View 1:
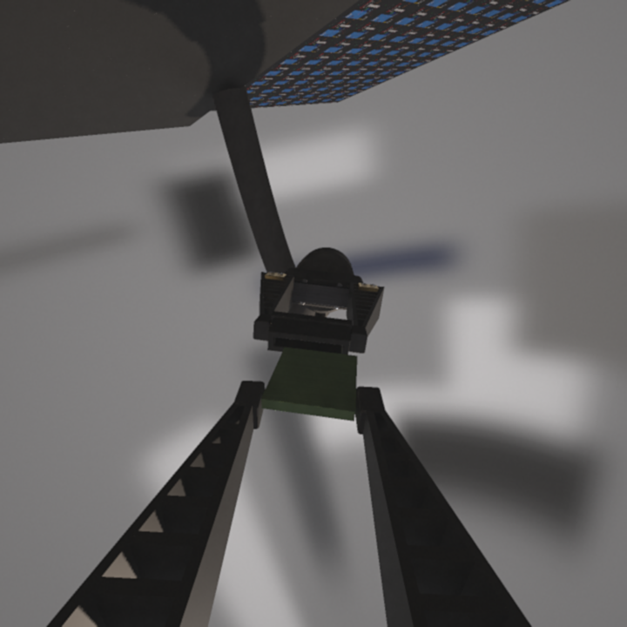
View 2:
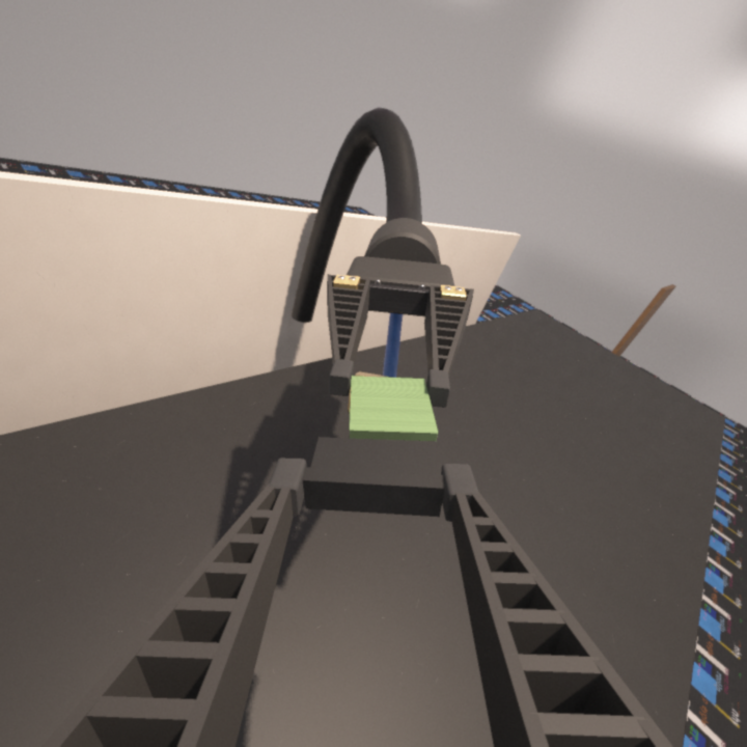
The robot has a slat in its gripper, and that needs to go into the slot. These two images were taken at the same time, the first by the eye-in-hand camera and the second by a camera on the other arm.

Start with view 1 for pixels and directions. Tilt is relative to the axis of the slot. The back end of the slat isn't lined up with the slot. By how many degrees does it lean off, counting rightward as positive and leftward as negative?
-5.0°
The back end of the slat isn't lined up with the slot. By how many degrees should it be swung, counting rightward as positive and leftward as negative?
+5.0°
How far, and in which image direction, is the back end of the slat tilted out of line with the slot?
5.0° to the left
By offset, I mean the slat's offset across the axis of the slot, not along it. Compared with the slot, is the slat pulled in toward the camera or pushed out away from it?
Pulled in
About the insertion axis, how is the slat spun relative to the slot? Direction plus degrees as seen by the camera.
CCW 3.2°
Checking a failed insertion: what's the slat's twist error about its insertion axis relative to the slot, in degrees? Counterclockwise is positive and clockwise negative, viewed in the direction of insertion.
3.2°
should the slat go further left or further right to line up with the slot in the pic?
further left
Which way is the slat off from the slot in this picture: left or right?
right
